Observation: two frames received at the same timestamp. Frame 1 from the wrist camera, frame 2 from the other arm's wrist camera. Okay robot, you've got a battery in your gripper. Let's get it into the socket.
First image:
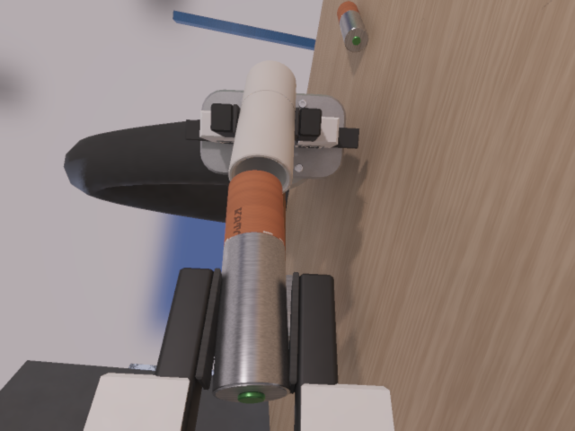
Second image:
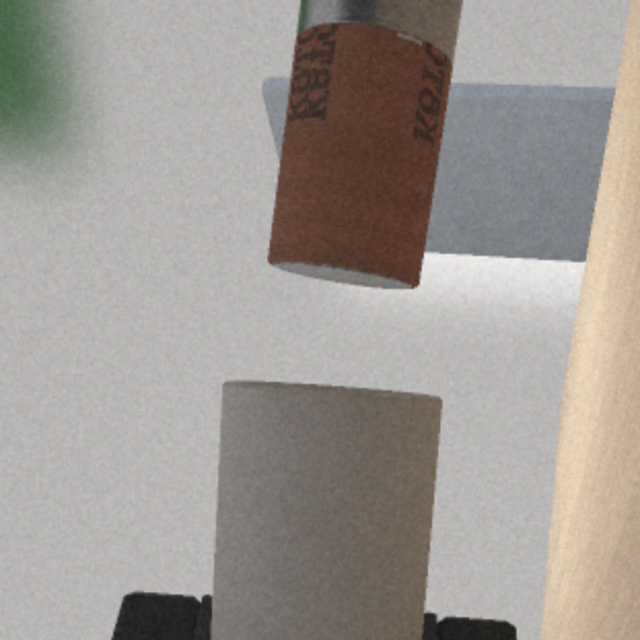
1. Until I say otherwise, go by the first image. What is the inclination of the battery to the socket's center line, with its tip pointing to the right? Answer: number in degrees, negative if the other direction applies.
-4.2

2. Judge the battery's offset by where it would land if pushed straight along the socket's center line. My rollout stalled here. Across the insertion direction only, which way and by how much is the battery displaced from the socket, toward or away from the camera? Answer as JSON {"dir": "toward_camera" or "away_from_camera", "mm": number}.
{"dir": "toward_camera", "mm": 8.3}

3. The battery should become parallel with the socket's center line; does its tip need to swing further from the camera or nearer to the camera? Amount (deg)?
Nearer, 0.8 degrees

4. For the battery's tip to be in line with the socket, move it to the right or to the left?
Right
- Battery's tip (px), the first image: x=255, y=188
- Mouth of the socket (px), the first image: x=260, y=178
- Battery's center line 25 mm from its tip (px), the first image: x=254, y=249
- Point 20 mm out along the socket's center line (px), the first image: x=255, y=219
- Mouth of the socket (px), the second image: x=333, y=388
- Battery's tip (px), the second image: x=343, y=277
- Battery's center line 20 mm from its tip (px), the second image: x=367, y=102
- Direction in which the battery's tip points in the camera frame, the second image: [-0.15, 0.98, 0.15]
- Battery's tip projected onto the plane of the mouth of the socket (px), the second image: x=335, y=386
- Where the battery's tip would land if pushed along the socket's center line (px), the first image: x=259, y=162

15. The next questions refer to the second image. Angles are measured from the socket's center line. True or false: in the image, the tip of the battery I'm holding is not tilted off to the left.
False

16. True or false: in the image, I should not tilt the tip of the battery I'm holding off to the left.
True
